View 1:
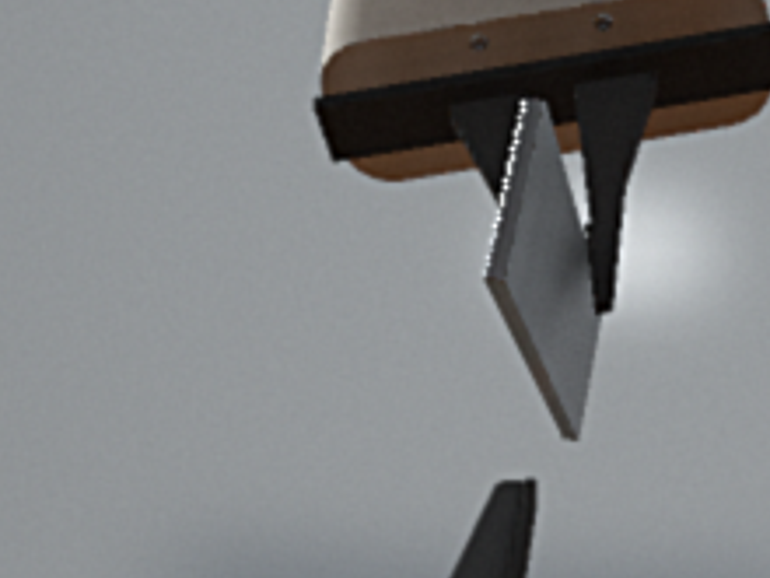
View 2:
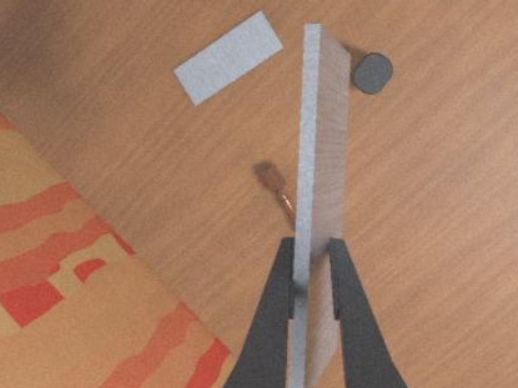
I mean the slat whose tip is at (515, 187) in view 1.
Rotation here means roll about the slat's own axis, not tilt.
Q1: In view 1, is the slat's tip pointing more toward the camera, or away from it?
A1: toward
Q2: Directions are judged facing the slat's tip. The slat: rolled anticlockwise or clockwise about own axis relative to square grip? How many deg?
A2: clockwise, 18°
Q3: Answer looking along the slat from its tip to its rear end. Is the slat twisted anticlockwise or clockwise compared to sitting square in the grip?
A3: clockwise
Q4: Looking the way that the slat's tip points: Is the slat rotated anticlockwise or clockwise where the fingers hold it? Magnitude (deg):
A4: anticlockwise, 18°
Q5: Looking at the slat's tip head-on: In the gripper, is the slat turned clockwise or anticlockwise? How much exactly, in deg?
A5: clockwise, 18°
